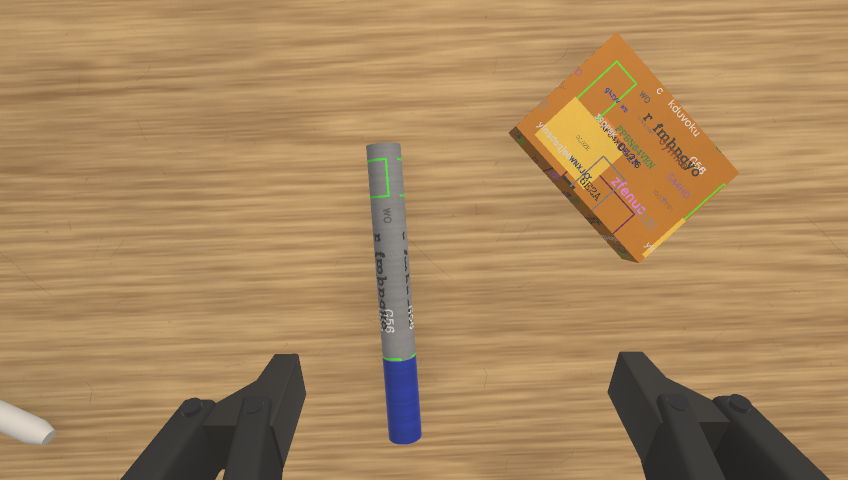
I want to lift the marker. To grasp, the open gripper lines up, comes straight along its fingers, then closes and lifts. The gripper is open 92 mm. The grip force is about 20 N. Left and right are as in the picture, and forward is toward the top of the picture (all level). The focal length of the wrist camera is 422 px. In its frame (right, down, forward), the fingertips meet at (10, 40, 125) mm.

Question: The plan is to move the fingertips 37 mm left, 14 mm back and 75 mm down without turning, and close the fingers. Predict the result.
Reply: It's held firmly, and lifts cleanly.

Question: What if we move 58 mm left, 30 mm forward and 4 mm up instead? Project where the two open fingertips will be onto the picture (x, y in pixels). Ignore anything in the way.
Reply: (89, 276) and (416, 274)

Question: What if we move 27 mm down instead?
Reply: (323, 345) and (579, 344)

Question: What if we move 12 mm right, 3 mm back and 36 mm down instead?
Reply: (360, 345) and (601, 344)
